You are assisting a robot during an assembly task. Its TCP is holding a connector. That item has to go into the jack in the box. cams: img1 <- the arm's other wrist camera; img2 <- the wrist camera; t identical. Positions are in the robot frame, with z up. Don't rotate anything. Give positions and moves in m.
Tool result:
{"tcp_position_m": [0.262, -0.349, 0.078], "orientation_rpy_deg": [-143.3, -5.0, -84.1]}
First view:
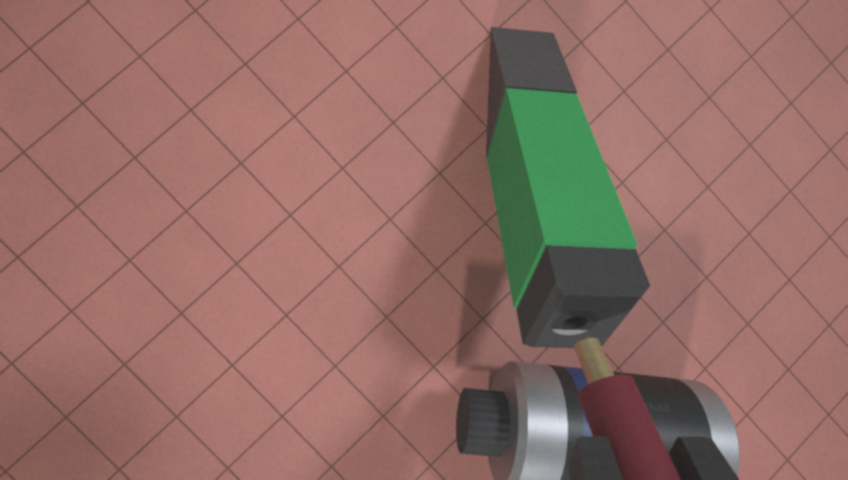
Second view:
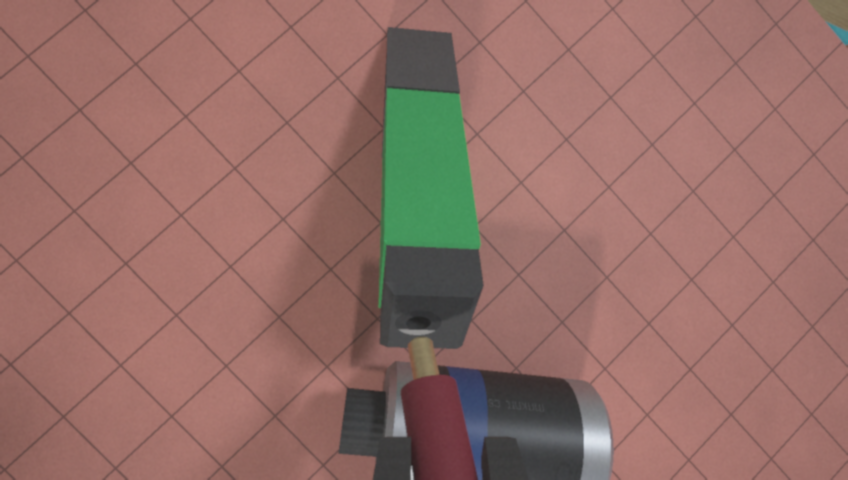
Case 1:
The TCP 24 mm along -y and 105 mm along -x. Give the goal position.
[0.157, -0.373, 0.078]

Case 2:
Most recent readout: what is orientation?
[-143.3, -5.0, -84.1]
